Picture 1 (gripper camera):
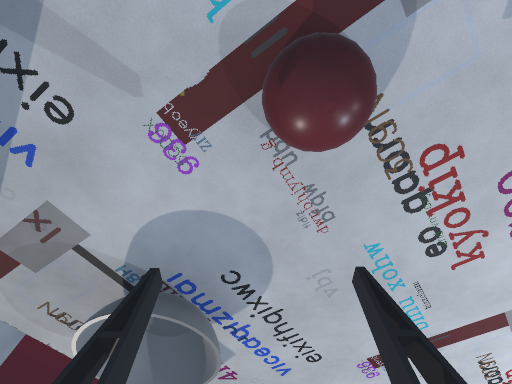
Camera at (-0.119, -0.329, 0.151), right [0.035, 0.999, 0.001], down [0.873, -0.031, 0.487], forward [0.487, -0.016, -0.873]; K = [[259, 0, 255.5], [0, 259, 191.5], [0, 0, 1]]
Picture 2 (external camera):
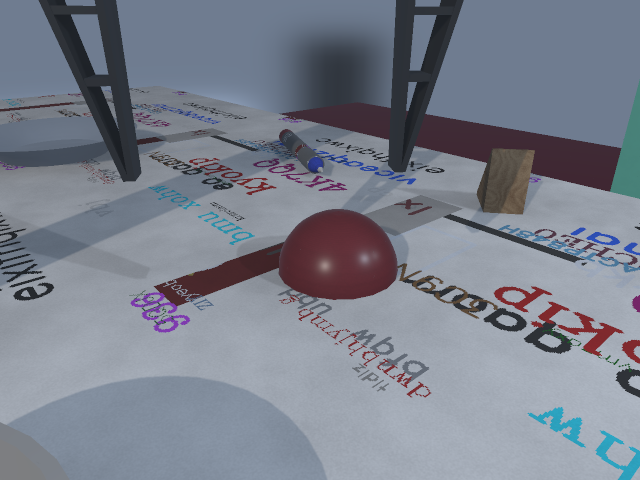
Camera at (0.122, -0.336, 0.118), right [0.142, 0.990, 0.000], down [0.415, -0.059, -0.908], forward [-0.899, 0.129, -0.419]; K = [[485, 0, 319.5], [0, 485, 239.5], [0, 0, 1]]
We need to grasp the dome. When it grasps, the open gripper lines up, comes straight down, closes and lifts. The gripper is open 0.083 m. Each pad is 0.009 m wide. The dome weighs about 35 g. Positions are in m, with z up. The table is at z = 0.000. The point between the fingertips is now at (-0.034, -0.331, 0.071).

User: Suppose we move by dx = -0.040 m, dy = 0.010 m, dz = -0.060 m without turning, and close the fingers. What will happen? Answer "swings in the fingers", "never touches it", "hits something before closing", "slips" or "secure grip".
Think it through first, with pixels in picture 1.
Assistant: Open fingertips: (198, 140) and (347, 139)
Their height above the table: 0.011 m
Way in: a finger hits the dome at (353, 135).
Answer: hits something before closing
